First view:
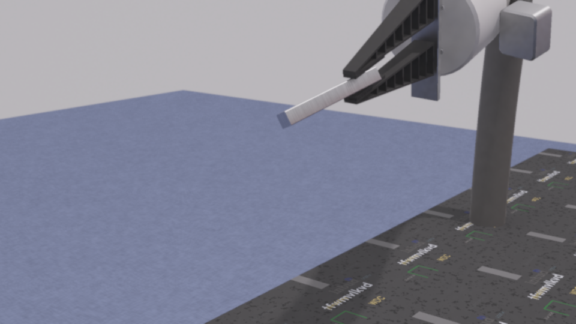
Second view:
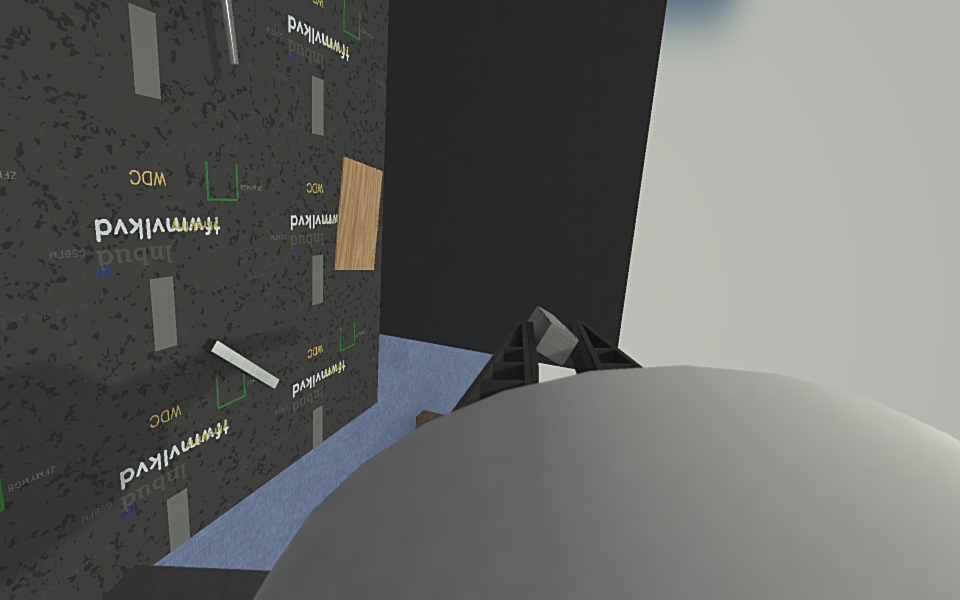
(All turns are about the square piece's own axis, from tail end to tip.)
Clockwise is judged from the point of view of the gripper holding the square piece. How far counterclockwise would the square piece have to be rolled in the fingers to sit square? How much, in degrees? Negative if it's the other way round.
+31.4
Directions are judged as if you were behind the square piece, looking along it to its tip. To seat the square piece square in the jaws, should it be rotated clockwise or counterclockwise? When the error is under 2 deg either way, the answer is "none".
Counterclockwise
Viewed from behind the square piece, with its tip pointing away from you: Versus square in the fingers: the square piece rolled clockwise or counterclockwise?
Clockwise
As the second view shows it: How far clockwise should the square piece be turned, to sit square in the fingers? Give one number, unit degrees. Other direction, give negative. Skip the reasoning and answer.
-31.4
